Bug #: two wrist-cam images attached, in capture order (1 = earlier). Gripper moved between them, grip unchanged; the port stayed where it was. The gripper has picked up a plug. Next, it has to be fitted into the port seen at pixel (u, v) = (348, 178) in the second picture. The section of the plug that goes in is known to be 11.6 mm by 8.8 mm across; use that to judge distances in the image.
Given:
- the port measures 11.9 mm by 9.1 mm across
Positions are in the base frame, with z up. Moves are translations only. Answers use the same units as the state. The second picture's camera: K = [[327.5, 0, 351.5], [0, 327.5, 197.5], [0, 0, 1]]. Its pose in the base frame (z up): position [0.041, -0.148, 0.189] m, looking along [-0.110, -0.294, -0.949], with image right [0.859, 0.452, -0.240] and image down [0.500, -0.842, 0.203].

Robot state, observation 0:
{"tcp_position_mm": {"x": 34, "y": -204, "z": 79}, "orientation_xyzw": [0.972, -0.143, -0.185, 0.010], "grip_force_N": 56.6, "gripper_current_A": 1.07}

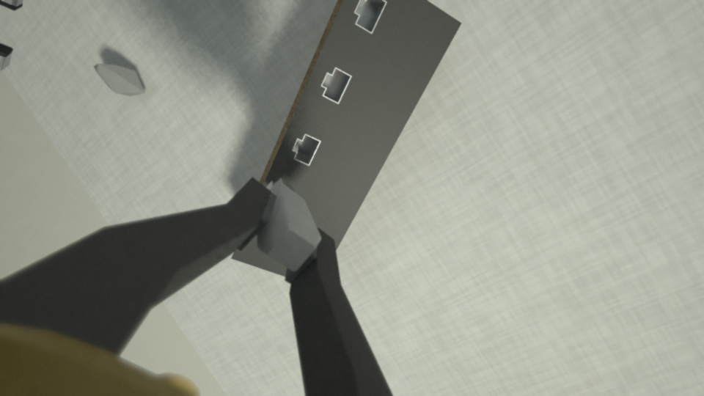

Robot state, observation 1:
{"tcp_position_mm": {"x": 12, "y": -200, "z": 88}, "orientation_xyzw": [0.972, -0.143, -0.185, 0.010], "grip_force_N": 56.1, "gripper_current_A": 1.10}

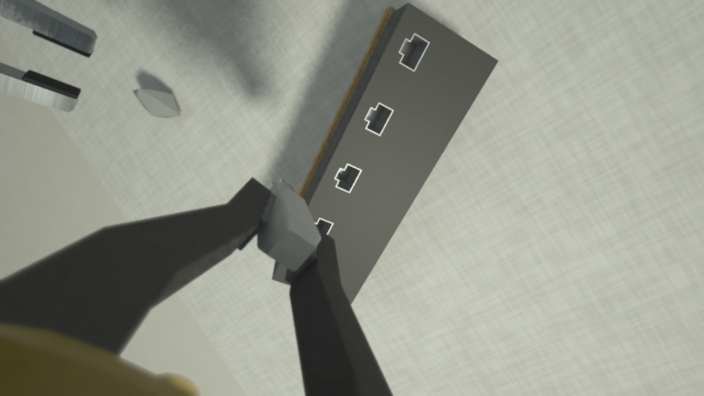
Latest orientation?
[0.972, -0.143, -0.185, 0.010]

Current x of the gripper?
12 mm

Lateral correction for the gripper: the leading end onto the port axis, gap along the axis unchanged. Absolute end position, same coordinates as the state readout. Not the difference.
{"x": 37, "y": -185, "z": 77}

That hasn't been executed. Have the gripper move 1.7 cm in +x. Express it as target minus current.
{"x": 17, "y": 0, "z": 0}
